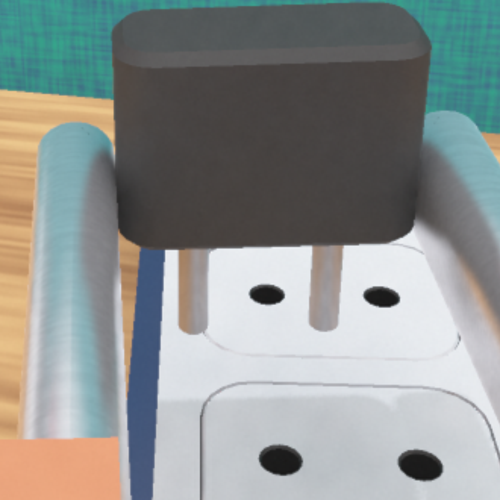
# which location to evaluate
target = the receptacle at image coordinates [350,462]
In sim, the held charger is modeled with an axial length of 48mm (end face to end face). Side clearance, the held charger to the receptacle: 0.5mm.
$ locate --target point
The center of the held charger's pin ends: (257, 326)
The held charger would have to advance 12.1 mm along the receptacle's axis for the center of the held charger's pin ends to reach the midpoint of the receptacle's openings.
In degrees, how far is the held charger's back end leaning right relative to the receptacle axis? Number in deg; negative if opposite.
+1
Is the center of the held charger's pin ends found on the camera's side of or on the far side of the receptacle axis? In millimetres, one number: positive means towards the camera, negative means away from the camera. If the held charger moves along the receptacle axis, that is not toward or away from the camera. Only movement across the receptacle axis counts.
-12.8
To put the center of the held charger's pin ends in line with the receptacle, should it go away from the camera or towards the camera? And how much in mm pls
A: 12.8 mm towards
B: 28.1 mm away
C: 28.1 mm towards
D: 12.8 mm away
A
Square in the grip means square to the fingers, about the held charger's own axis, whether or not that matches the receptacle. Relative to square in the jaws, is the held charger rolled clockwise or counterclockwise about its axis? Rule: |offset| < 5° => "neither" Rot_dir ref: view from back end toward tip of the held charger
neither
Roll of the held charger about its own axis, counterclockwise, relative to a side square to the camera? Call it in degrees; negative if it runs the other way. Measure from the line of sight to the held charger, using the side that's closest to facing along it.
+9
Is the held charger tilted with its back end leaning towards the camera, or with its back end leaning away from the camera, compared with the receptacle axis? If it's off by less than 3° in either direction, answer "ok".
ok
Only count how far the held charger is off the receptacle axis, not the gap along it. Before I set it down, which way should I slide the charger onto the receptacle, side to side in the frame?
Right
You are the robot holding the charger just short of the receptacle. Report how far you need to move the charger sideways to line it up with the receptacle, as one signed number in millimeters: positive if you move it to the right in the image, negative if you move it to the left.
+13.5 mm
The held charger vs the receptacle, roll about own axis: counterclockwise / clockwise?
counterclockwise
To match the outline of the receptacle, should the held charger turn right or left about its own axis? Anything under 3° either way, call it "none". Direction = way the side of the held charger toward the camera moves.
left
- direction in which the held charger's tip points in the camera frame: [0.05, 0.90, 0.42]
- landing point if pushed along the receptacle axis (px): (256, 392)
